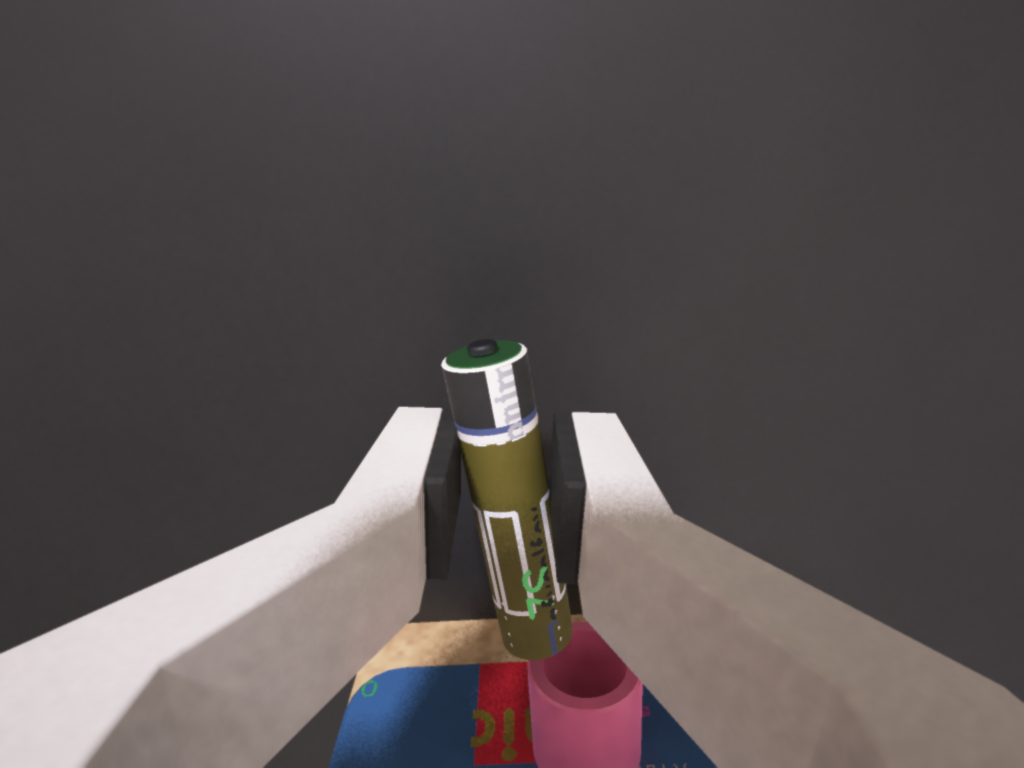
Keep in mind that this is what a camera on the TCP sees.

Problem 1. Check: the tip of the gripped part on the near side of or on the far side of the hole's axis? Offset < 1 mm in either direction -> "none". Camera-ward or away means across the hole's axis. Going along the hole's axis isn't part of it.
near side
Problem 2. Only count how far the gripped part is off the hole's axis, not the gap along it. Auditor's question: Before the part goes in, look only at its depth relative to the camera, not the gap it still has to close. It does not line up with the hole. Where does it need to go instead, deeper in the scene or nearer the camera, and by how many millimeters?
Deeper in the scene, 1.6 mm
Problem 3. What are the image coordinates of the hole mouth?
[584, 662]
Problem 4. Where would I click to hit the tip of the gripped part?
[537, 633]
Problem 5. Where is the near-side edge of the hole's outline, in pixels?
[587, 698]
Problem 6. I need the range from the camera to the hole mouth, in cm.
10.1 cm
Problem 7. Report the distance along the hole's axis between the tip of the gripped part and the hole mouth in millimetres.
7.2 mm
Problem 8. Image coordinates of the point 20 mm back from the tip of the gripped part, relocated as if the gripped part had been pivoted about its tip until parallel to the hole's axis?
[530, 518]
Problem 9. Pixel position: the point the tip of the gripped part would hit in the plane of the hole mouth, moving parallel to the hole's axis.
[539, 670]
